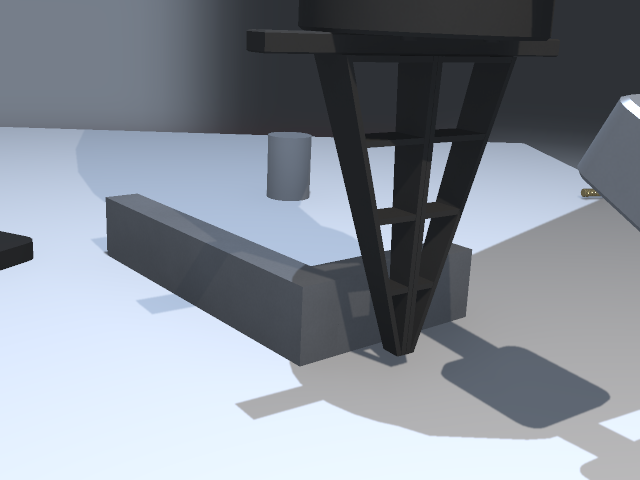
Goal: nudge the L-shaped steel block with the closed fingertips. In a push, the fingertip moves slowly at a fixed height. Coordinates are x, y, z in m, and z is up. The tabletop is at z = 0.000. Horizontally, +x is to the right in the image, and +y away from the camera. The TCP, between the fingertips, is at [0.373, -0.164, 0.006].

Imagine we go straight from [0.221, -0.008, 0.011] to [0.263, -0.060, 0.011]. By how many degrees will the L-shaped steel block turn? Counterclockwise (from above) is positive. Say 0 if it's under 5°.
0
